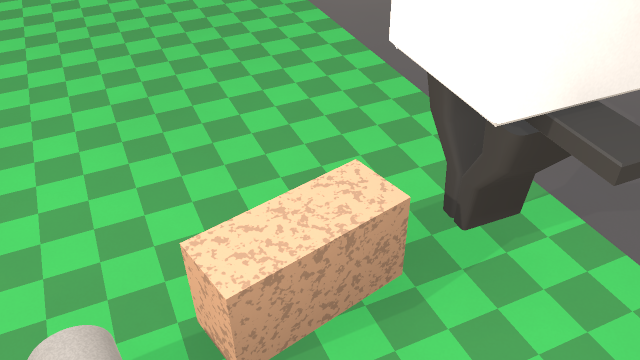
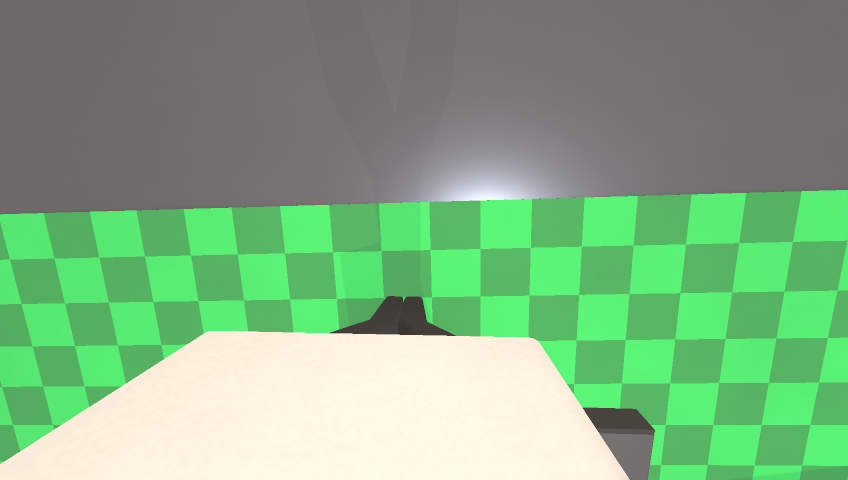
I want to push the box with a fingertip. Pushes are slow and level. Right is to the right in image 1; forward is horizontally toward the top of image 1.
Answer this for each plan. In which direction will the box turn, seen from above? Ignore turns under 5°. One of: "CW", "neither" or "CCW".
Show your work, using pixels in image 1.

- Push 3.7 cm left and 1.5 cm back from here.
Center of mass: (302, 260)
Path: (481, 210) to (373, 243)
The line of the push goes through the center of mass.
That leaves almost no lever to turn it.
Answer: neither
